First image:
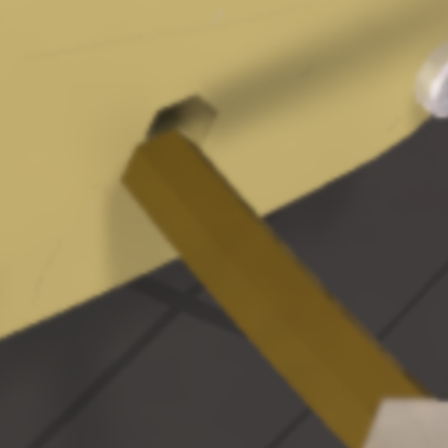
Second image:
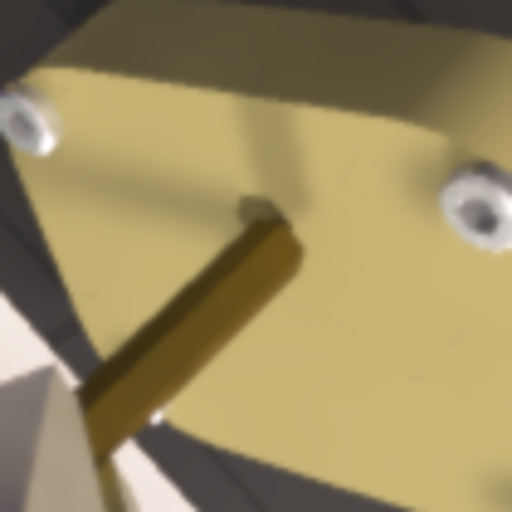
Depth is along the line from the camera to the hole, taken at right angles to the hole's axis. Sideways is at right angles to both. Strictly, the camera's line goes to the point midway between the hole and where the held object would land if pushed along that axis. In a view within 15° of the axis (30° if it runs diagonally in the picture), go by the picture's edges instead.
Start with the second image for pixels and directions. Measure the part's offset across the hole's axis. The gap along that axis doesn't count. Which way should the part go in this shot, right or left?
It should go left.

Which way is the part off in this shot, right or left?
It's off to the right.

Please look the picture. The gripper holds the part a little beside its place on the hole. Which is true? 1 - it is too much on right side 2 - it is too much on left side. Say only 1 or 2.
1

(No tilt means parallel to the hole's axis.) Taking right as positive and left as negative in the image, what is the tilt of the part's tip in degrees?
2°

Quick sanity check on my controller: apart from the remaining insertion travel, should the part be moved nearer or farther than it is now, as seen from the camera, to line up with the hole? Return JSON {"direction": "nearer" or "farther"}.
{"direction": "farther"}

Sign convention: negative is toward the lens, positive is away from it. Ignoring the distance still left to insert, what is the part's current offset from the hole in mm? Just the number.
-1.7

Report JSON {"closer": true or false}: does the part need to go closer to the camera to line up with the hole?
{"closer": false}

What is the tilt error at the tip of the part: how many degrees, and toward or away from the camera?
2° away from the camera

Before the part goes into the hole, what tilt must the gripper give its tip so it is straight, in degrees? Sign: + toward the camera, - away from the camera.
+2°

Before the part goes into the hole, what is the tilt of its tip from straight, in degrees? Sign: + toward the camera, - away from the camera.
-2°
